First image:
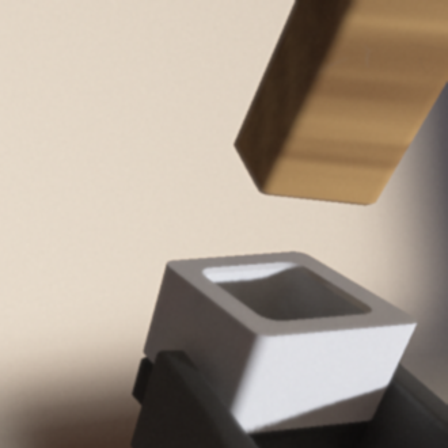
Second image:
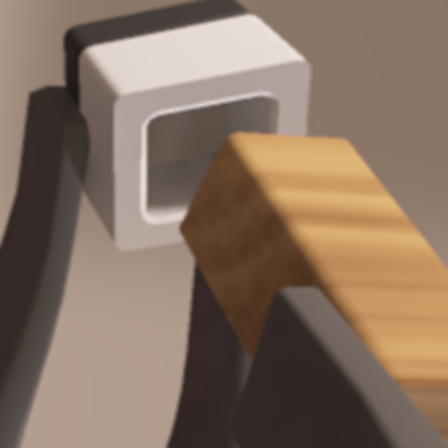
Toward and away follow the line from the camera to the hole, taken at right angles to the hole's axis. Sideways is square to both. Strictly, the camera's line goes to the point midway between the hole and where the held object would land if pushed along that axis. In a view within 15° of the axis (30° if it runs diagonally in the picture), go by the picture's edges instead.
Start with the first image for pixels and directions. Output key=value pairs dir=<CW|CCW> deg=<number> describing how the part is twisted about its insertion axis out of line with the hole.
dir=CW deg=18
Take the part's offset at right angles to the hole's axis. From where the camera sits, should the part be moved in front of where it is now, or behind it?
in front
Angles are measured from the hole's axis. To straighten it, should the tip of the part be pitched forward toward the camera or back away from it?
The tip should be pitched forward toward the camera.
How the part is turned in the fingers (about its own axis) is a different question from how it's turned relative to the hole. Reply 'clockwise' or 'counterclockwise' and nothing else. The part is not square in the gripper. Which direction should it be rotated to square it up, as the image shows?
counterclockwise
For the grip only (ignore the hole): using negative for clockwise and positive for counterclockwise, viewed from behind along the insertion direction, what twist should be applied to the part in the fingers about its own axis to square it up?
6°
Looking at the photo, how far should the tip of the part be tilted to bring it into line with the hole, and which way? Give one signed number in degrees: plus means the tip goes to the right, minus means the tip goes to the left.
7°
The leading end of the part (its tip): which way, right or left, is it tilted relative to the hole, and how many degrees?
Left, 7°
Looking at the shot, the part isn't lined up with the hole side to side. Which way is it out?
Left
